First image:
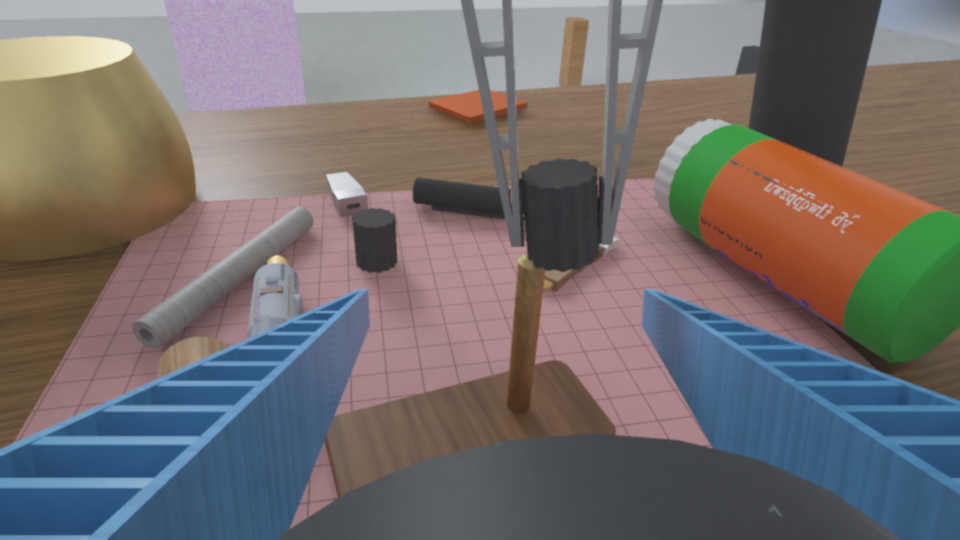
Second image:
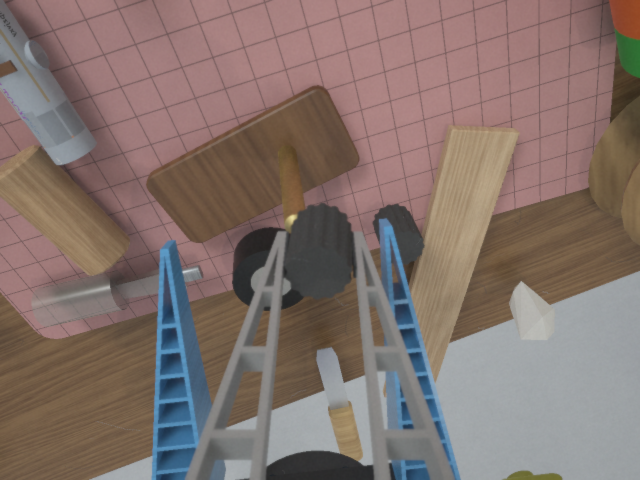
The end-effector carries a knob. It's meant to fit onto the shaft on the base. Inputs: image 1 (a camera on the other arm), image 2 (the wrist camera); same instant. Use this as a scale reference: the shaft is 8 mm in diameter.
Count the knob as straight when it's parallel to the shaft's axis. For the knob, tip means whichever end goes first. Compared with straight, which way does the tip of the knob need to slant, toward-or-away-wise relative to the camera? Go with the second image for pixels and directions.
Toward the camera
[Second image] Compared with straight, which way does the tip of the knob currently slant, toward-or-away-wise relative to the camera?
Away from the camera
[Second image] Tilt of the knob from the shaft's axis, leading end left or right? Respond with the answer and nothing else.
right
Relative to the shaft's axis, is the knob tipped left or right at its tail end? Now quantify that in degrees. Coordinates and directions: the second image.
left, 9 degrees
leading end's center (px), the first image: (562, 253)
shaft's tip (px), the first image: (532, 256)
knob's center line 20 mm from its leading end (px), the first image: (559, 187)
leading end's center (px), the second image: (321, 228)
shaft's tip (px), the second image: (296, 227)
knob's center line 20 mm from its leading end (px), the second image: (318, 265)
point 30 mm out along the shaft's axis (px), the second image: (303, 286)
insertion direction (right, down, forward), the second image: [-0.11, -0.57, 0.81]
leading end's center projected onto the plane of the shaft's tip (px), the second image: (321, 226)
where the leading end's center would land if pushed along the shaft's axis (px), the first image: (562, 258)
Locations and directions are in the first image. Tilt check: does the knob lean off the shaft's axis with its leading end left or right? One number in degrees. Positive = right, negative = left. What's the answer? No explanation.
9
